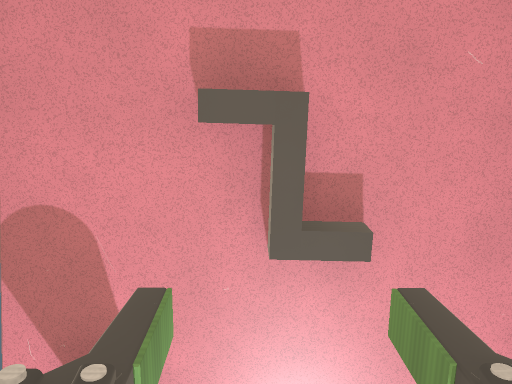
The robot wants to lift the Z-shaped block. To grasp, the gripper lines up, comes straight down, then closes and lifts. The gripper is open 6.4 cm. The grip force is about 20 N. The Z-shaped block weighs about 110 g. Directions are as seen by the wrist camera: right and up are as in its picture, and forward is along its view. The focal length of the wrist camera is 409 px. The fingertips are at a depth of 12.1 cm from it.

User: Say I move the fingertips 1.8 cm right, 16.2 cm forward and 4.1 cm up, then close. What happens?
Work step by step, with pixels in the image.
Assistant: Open fingertips: [246, 183] and [338, 183]
Their height above the table: 1.8 cm
Way in: clear.
The fingers overlap it by 0.7 cm from their tips.
Width at the pads: 2.0 cm
Once gripped, the pads press on it head-on.
Weight: about 110 g
Center of mass: [286, 176], 0.4 cm horizontally from the middle of where it's gripped
The pads can hold that.
Answer: It's held firmly, and lifts cleanly.

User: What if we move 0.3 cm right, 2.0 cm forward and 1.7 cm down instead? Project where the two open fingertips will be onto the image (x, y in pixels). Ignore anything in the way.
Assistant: [192, 345] and [378, 345]

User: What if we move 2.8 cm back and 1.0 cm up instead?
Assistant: [147, 302] and [430, 302]
